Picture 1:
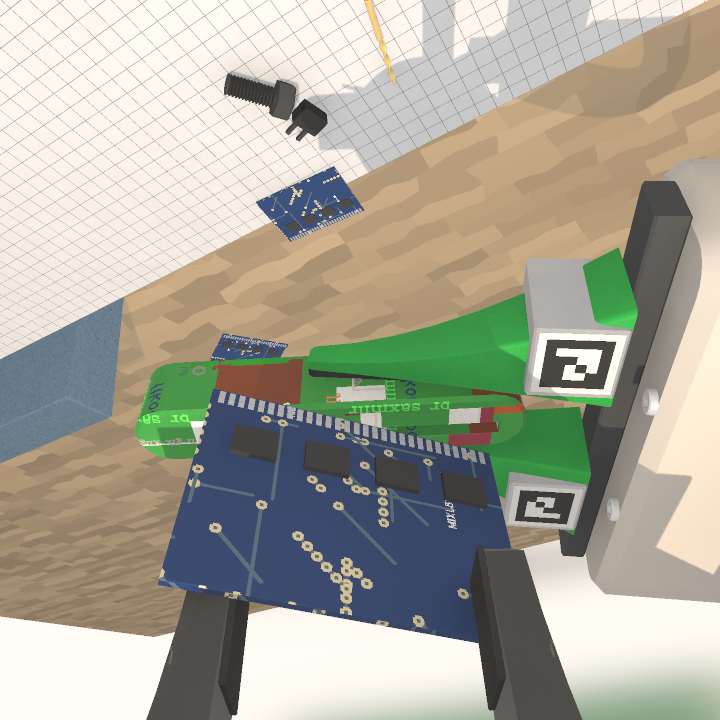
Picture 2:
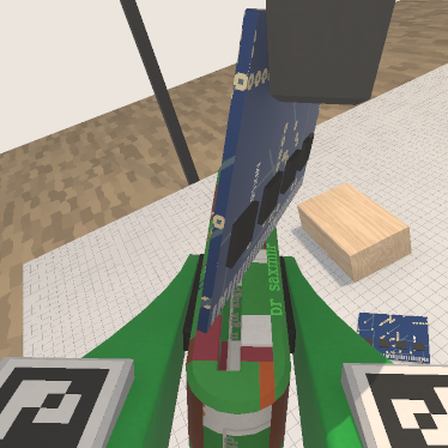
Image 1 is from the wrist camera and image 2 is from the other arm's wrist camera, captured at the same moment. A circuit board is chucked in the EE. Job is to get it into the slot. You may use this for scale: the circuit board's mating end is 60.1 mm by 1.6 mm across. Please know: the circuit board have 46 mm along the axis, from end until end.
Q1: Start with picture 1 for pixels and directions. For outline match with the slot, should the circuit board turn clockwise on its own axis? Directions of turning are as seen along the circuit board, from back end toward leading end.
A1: No
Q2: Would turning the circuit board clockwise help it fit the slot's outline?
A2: No.
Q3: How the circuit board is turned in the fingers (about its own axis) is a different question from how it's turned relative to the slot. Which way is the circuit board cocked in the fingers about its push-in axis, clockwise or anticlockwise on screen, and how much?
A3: clockwise, 18°
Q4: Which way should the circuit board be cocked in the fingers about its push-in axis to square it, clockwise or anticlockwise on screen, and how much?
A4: anticlockwise, 18°
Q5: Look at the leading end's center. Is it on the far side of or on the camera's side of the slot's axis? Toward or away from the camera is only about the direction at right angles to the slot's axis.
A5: Camera's side
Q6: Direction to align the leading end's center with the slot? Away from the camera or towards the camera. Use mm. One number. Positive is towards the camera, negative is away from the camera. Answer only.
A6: -6.2
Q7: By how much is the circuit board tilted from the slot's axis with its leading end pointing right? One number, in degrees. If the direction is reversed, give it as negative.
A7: 1
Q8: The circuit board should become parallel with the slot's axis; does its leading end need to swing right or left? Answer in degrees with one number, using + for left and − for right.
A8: 1
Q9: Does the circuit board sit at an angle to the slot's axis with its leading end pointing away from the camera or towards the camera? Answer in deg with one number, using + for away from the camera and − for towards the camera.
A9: 7
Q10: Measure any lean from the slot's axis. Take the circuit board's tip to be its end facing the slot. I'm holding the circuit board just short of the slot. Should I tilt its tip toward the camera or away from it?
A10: Toward the camera.
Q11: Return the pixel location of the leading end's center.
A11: [355, 424]
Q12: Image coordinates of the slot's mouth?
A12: [357, 434]
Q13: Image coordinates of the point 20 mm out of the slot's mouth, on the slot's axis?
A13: [358, 511]
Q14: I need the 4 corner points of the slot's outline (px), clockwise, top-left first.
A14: [215, 436], [499, 422], [498, 432], [218, 445]
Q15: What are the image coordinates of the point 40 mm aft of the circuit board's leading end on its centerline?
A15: [355, 586]
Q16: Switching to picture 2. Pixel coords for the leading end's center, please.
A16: [264, 236]
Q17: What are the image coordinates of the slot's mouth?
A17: [235, 246]
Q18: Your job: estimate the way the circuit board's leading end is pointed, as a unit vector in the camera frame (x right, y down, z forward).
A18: [-0.17, 0.91, 0.38]
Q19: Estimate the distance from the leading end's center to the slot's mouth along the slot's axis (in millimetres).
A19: 2.6 mm
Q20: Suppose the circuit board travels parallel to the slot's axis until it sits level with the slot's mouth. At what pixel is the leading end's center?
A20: [264, 246]
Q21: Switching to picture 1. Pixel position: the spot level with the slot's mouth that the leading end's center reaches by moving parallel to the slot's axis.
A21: [354, 415]
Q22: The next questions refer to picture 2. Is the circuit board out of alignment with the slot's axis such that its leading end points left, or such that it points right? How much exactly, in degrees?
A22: Left, 7°
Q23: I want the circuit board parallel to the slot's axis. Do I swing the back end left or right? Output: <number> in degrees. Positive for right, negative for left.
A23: -7
